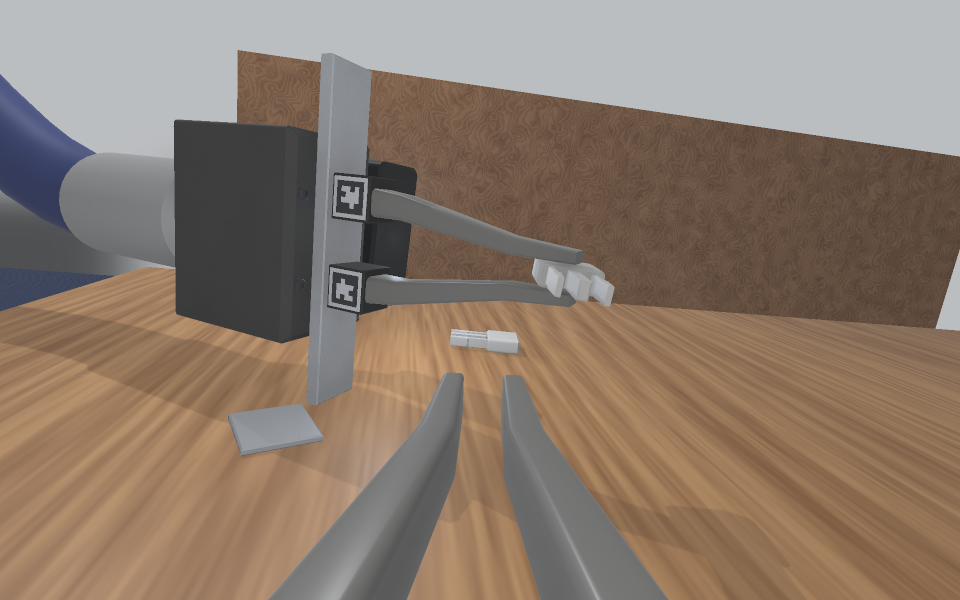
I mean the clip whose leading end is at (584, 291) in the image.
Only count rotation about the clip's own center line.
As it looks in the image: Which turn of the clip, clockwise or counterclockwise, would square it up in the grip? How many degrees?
counterclockwise, 4°
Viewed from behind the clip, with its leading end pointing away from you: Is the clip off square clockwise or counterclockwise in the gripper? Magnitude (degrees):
counterclockwise, 4°
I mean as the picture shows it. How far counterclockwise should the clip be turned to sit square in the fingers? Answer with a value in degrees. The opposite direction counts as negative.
4
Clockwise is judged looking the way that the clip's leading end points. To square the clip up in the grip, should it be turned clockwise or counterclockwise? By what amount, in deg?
clockwise, 4°
